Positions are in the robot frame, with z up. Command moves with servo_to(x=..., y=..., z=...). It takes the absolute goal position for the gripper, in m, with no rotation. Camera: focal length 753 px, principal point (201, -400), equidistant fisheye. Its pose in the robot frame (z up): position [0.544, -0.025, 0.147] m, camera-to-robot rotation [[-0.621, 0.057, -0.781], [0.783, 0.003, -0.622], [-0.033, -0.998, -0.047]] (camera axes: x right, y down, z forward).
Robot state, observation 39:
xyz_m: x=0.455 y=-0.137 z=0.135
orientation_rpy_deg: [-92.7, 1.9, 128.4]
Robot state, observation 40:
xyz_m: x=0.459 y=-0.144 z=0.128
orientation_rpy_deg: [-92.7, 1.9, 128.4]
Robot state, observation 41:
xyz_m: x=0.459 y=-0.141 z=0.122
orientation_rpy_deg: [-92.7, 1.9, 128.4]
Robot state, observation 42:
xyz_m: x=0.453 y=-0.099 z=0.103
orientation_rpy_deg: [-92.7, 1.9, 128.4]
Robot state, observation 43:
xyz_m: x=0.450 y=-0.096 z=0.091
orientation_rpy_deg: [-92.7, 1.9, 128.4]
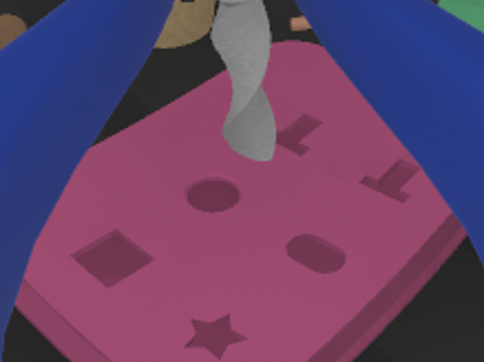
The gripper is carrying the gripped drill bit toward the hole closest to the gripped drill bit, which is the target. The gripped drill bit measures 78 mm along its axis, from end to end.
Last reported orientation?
[-92.7, 1.9, 128.4]
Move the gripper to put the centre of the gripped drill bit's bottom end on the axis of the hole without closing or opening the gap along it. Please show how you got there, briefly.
Now at x=0.450 y=-0.096 z=0.091
Move by x=0.007 y=-0.004 z=0.000
x: 0.450 + 0.007 = 0.457
y: -0.096 - 0.004 = -0.100
z: 0.091 + 0.000 = 0.091
Final answer: servo_to(x=0.457, y=-0.100, z=0.091)
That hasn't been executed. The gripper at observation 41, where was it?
x=0.459 y=-0.141 z=0.122
